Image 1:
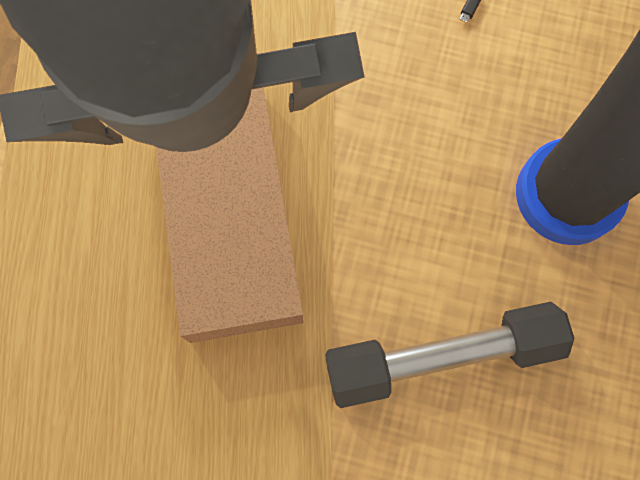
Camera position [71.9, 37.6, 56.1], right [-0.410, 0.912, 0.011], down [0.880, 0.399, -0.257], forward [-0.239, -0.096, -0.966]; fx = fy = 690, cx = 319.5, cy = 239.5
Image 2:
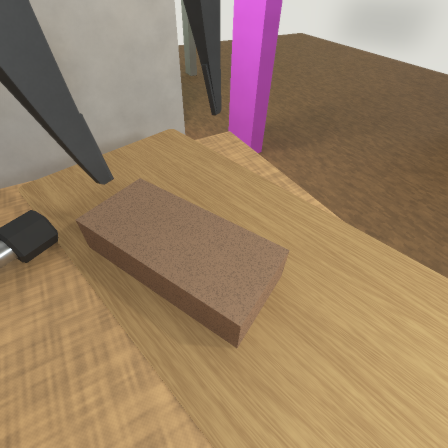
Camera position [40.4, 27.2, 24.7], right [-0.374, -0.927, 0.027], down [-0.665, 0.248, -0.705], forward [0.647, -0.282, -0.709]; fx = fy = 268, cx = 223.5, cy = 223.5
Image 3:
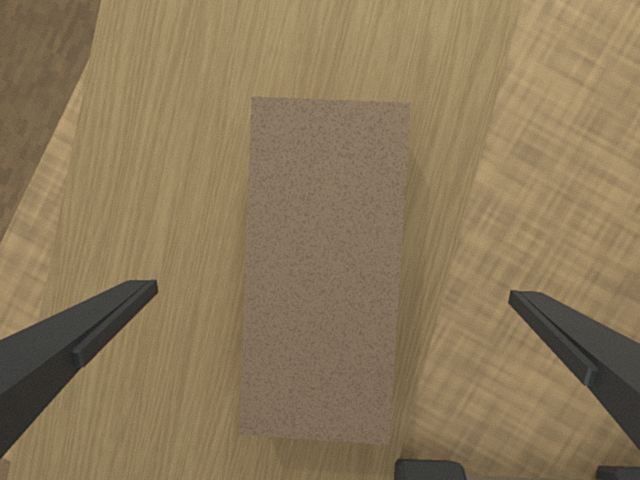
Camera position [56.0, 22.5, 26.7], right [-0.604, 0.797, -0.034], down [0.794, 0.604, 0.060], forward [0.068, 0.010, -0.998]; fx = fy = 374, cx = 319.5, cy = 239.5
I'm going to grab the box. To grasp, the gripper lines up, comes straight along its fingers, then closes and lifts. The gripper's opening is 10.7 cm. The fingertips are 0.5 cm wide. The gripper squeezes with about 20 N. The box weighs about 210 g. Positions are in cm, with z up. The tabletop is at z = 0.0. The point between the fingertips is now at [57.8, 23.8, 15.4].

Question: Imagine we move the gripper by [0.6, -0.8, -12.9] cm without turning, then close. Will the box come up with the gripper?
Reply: Yes

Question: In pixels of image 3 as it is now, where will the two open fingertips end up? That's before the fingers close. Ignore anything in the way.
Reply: [234, 249] and [399, 254]
